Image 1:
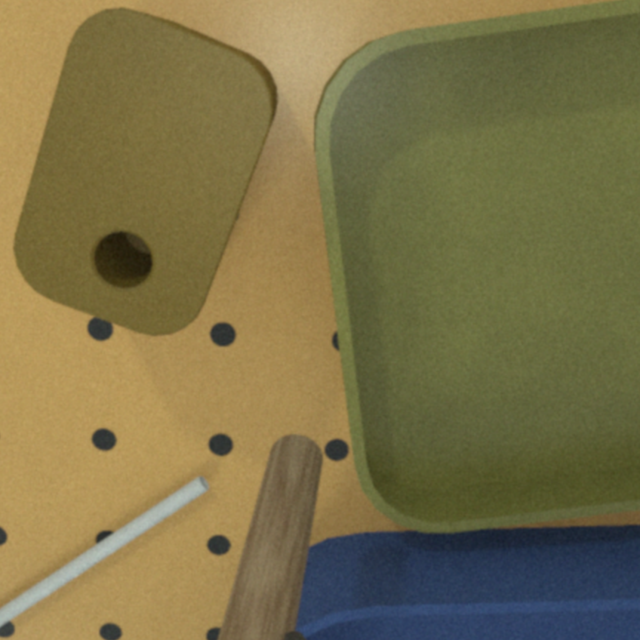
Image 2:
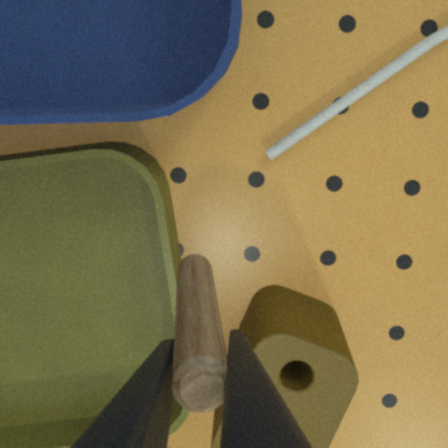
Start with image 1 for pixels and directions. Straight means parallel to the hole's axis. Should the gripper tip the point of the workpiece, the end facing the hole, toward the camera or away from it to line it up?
Away from it
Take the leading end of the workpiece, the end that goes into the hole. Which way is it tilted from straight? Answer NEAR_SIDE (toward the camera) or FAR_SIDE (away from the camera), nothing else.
NEAR_SIDE
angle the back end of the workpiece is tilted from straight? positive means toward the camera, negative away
-6.7°
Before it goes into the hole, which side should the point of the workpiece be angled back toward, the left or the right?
It should be angled back toward the left.
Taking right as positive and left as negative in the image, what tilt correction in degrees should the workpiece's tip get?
-4.8°
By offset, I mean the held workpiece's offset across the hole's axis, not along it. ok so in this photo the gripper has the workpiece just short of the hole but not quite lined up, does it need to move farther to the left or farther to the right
farther to the left
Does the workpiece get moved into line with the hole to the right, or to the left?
left
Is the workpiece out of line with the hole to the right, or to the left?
right
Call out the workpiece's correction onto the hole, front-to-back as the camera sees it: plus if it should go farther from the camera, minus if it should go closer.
-23.6 mm
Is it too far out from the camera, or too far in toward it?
Too far out from the camera, 23.6 mm.
